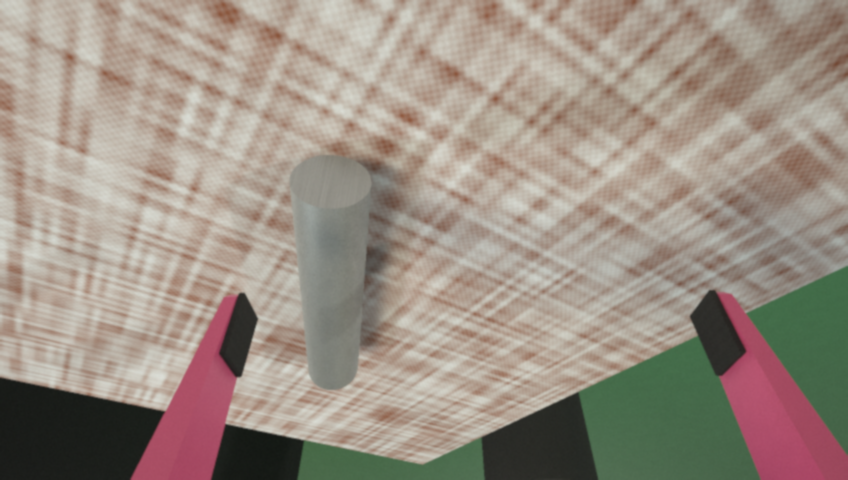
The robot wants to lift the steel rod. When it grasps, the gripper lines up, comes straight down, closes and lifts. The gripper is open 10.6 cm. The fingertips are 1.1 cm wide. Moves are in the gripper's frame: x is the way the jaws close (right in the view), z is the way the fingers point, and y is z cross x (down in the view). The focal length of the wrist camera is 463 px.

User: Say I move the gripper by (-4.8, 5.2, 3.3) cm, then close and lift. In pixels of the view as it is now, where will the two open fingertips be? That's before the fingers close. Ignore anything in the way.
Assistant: (186, 310) and (470, 308)

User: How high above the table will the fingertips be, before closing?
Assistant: 1.8 cm

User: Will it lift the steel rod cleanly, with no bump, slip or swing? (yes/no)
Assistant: no
